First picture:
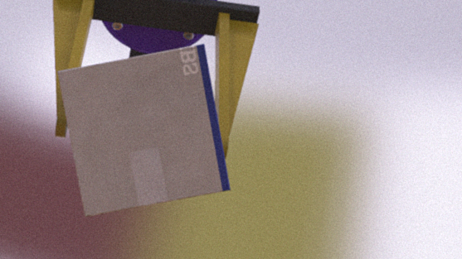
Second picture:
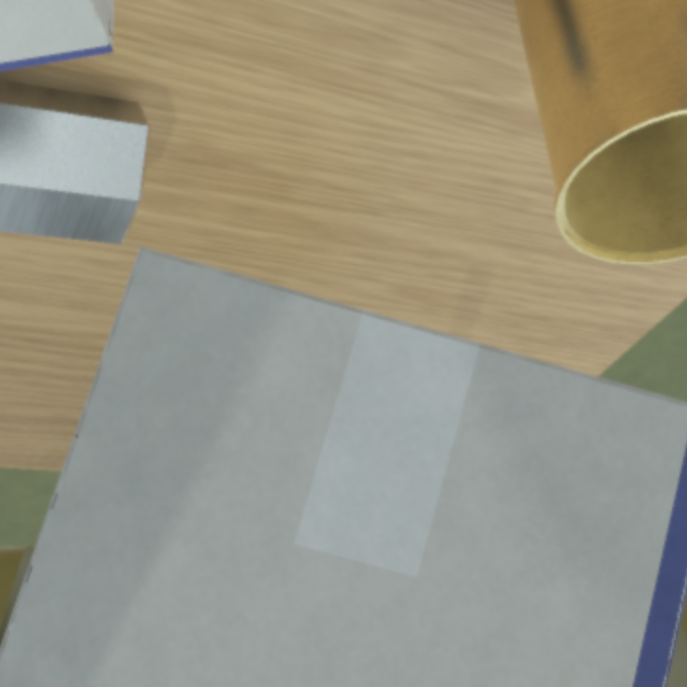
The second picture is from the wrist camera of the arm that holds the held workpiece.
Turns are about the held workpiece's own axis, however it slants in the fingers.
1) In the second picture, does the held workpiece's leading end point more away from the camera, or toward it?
Away
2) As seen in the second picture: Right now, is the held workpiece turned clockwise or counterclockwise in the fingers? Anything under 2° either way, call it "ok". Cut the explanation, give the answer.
Clockwise
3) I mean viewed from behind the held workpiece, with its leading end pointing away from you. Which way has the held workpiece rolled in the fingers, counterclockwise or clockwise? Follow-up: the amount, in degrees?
18.3° clockwise
